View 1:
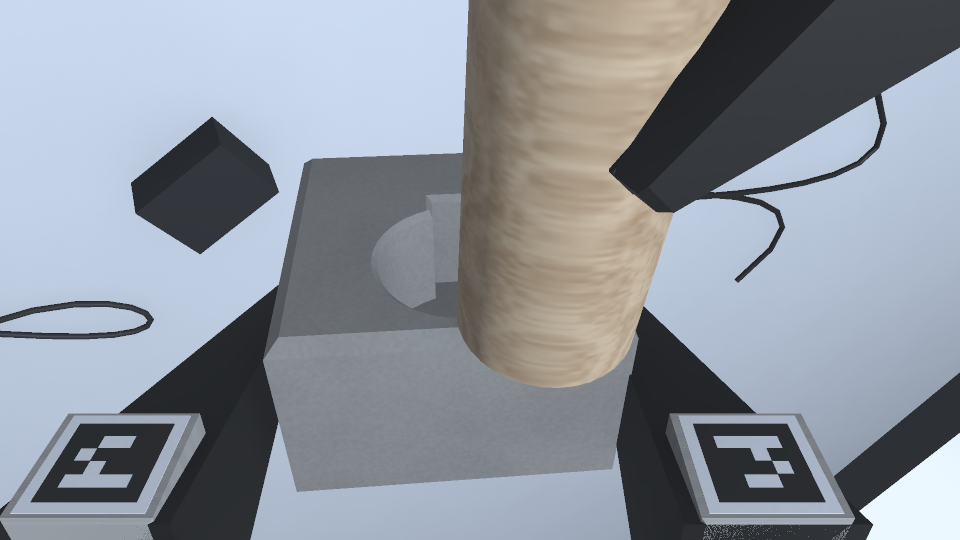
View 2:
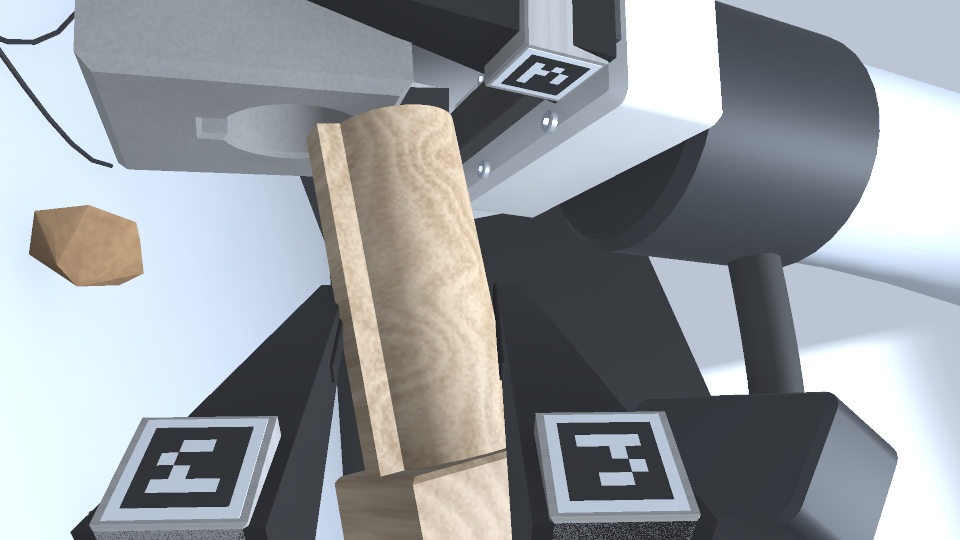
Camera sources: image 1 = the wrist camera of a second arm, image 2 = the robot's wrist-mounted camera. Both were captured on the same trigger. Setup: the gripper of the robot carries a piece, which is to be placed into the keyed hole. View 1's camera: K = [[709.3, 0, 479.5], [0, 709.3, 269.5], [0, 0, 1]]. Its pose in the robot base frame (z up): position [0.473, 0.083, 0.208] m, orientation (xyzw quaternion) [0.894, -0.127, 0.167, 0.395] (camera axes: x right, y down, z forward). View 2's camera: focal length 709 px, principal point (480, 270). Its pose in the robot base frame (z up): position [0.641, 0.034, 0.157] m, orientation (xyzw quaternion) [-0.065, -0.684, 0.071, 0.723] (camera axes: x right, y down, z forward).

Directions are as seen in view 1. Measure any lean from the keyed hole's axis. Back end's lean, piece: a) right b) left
a
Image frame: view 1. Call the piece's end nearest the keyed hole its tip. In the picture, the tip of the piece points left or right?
left
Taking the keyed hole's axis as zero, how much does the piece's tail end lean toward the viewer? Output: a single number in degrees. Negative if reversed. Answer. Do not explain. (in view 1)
7
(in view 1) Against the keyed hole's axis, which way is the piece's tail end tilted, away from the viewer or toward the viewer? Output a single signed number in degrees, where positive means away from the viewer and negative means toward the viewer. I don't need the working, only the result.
-7
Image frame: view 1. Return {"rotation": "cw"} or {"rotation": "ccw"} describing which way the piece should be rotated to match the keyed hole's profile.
{"rotation": "ccw"}
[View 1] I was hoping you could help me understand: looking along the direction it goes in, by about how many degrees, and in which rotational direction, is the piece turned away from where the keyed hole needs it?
11° clockwise
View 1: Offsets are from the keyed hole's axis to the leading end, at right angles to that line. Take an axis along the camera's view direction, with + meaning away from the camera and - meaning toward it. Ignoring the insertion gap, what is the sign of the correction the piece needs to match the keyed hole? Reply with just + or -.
+
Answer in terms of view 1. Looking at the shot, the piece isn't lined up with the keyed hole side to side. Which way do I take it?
Left
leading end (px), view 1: (545, 314)
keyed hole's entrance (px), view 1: (463, 256)
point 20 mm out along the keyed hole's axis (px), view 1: (462, 145)
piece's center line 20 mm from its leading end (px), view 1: (564, 205)
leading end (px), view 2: (391, 131)
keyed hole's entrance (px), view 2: (295, 133)
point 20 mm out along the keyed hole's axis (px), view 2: (298, 228)
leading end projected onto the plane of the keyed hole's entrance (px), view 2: (390, 120)
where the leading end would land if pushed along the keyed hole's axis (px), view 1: (544, 326)
